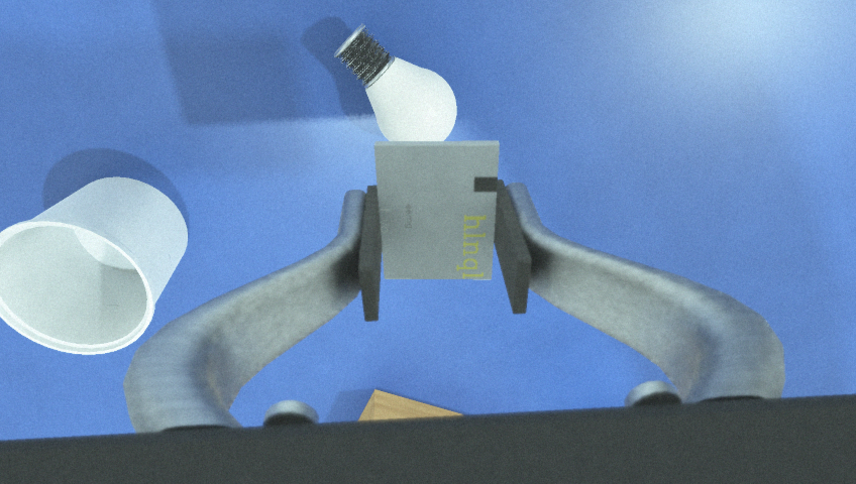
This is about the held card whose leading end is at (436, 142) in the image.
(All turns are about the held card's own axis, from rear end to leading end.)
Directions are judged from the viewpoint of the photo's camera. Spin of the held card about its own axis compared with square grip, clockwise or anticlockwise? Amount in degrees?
clockwise, 4°
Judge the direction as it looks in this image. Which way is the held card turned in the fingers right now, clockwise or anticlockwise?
clockwise
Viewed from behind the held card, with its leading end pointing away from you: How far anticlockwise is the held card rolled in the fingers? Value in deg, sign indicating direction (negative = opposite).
+4
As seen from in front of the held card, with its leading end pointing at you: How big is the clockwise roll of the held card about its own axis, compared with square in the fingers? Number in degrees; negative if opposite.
+4
